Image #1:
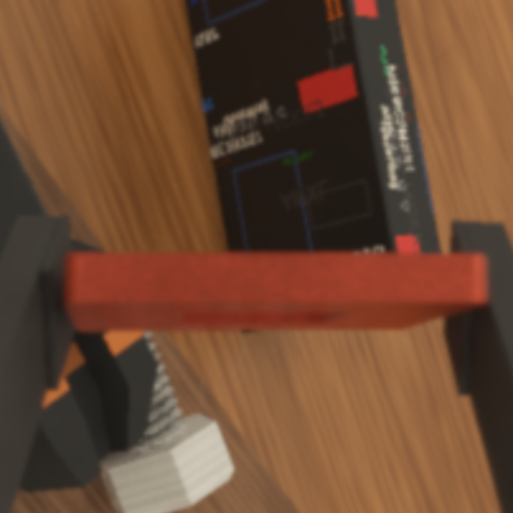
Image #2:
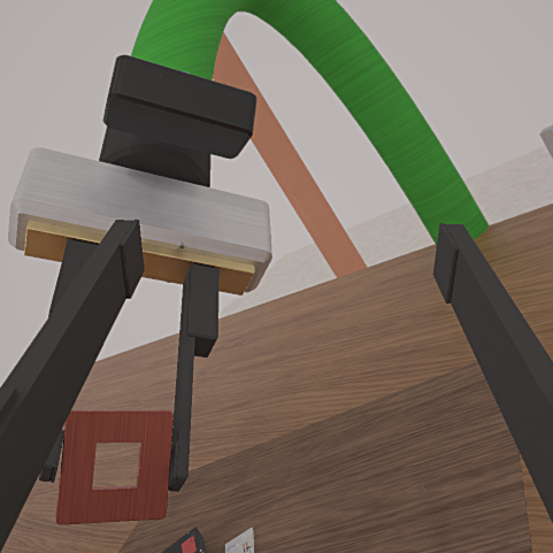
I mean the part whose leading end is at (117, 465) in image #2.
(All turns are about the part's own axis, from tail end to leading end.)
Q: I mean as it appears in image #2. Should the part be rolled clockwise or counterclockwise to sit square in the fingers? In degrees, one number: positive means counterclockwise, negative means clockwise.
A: -6

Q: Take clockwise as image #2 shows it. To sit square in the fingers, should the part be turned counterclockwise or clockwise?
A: Clockwise

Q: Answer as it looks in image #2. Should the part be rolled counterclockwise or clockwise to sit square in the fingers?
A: Clockwise
